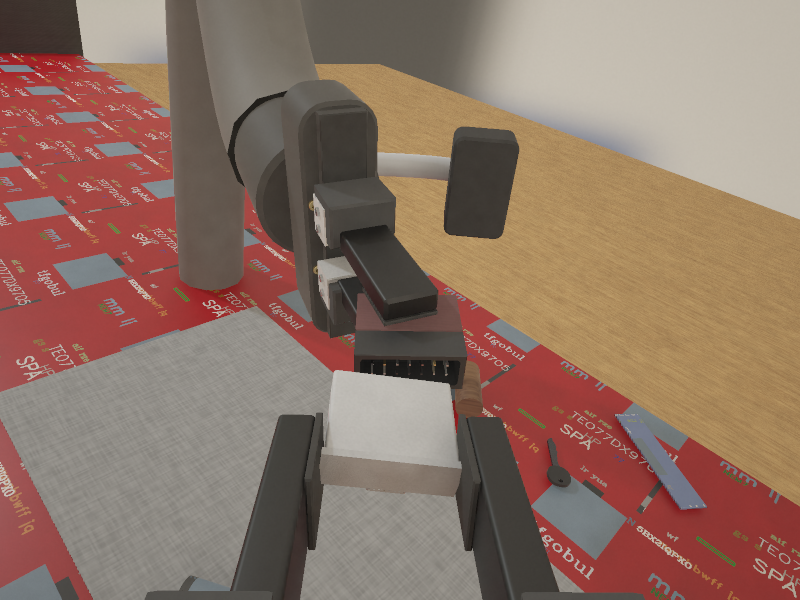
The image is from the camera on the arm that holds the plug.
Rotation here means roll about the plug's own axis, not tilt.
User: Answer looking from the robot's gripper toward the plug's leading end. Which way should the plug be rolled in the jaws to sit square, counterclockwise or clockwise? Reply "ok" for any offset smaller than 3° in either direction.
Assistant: counterclockwise
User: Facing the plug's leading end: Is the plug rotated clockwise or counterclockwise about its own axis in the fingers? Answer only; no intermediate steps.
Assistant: counterclockwise
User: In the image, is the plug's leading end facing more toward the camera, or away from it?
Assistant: away
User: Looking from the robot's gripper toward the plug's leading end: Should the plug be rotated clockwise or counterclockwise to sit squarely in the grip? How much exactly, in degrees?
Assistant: counterclockwise, 8°
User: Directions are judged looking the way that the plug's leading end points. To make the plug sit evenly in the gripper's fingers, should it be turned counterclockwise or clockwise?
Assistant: counterclockwise
